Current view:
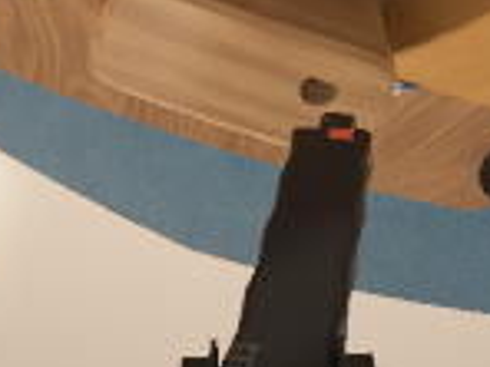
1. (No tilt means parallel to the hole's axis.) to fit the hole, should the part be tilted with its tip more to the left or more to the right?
left

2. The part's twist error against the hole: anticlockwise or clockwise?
The twist error is anticlockwise.

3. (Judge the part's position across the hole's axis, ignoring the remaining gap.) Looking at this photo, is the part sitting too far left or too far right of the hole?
It's sitting too far right.

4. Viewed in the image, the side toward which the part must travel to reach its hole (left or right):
Left
